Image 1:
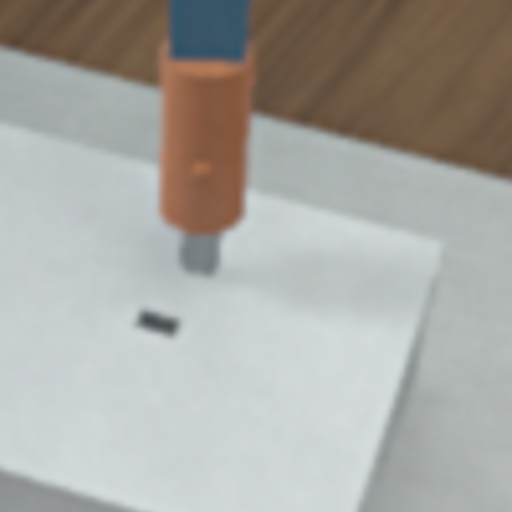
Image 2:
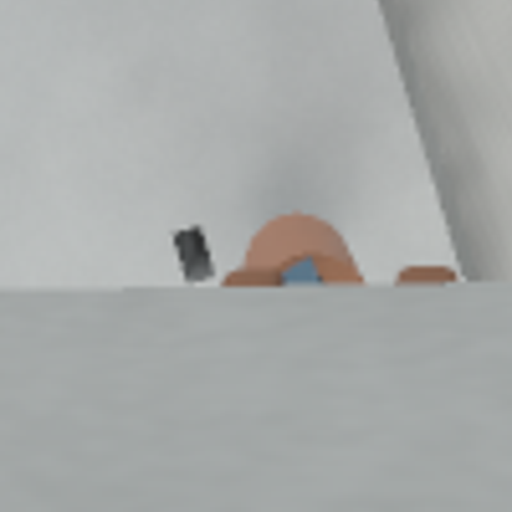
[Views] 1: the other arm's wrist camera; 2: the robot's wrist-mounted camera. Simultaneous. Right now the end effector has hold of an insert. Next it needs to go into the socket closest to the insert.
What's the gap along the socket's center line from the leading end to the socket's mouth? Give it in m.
0.000 m
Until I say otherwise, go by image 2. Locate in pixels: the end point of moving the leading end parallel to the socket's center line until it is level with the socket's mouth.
[293, 252]
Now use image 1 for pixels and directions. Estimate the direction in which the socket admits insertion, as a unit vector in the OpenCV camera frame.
[0.02, 0.65, 0.76]
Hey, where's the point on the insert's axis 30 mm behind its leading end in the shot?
[207, 47]
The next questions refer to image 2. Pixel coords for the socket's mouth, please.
[194, 255]
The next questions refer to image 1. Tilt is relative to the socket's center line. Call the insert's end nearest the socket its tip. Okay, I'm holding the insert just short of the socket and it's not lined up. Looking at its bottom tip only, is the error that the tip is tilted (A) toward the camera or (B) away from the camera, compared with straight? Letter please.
A
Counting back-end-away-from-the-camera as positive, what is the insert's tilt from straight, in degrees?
9 degrees
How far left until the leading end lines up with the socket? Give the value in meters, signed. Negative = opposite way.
0.004
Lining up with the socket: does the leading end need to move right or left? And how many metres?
left, 0.004 m
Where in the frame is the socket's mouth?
[157, 323]
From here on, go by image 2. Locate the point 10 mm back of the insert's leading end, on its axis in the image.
[299, 273]
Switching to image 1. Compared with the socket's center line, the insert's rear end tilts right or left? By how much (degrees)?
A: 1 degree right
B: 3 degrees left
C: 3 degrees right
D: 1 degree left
B
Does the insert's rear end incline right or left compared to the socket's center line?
left
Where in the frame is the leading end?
[200, 270]
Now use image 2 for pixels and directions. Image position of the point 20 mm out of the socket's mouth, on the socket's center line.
[165, 329]
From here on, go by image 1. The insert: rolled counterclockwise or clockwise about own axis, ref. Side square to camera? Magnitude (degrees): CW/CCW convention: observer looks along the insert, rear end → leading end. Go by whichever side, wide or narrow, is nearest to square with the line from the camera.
Hard to tell from this view: somewhere between 8 degrees clockwise and 30 degrees counterclockwise. I'd look again from closer, or from another side.
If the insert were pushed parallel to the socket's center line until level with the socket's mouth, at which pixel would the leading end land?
[199, 272]
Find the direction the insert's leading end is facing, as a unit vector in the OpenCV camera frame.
[0.05, 0.77, 0.64]
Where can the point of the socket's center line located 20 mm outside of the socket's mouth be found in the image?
[168, 200]
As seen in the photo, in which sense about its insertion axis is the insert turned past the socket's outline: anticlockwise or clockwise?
anticlockwise
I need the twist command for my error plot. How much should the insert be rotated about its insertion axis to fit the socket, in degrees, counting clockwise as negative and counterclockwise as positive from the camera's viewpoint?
-13°
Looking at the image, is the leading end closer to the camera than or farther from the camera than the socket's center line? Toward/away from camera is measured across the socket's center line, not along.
farther
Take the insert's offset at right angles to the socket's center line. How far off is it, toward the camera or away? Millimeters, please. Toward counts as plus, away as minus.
-7 mm
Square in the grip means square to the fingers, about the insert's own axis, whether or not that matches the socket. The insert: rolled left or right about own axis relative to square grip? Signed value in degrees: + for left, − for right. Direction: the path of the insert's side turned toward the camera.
-30
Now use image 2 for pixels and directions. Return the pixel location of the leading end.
[293, 253]
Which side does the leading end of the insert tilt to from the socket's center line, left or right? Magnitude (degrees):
left, 4 degrees
